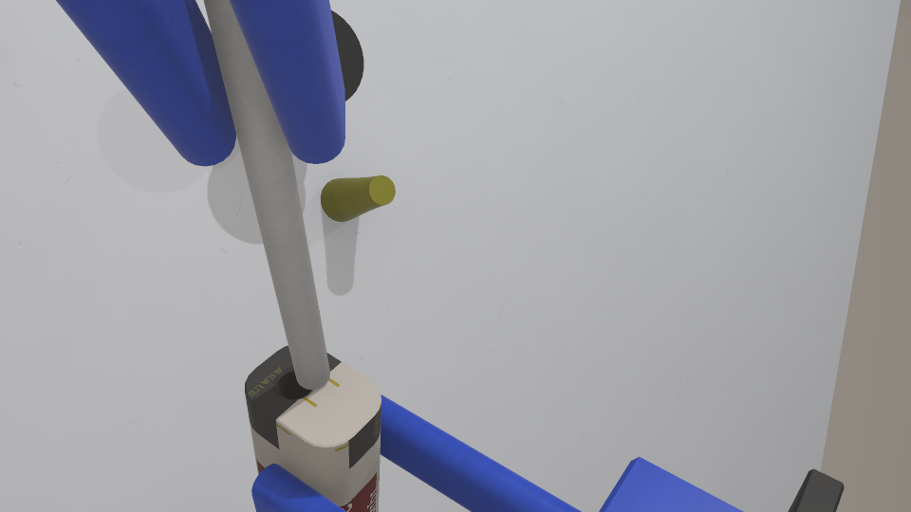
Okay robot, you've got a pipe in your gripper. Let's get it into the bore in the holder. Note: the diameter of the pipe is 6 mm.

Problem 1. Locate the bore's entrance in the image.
[295, 382]

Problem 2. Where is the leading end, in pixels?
[313, 374]

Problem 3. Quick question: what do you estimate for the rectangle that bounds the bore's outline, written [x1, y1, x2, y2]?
[276, 369, 313, 397]

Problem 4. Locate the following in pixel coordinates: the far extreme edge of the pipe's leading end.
[311, 360]

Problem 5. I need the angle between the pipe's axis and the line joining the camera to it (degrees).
31°

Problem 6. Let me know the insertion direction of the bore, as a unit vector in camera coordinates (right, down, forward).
[-0.08, 0.75, 0.66]

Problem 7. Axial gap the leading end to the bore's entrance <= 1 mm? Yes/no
yes

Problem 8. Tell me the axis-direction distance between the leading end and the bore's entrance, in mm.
1 mm

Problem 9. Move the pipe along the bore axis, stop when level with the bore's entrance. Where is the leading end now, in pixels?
[313, 377]

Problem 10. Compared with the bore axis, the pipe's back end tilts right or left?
left

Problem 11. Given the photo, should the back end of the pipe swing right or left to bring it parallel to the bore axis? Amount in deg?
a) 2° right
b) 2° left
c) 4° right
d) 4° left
c

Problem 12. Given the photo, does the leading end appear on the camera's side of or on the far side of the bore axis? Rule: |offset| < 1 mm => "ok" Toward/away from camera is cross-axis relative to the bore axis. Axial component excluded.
ok

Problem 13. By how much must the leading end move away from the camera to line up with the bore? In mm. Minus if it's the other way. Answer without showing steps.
-1

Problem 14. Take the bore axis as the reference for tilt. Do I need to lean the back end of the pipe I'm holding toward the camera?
No.

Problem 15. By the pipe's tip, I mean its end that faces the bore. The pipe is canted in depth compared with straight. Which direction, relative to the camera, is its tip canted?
Away from the camera

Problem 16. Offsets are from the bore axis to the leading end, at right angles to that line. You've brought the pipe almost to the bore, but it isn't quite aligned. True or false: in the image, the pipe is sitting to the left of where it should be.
False

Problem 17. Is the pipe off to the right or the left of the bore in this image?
The right
